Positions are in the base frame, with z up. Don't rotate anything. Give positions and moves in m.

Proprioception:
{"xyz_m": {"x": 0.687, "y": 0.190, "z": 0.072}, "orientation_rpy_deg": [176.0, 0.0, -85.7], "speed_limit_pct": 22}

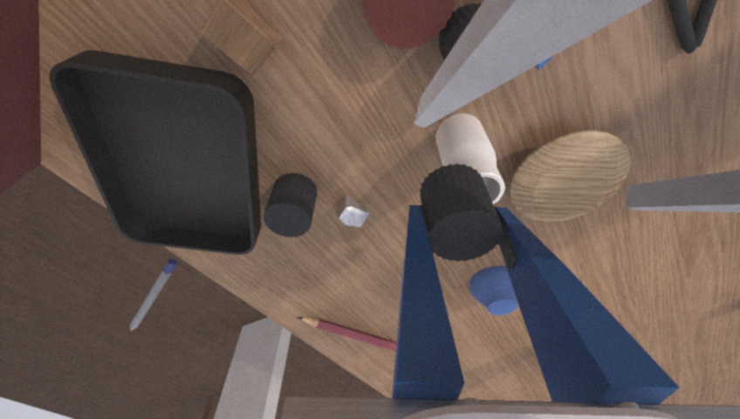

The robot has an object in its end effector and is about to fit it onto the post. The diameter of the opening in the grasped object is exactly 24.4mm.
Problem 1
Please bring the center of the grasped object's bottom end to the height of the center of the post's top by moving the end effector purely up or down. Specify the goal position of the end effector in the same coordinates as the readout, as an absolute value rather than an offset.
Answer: {"x": 0.687, "y": 0.190, "z": 0.070}
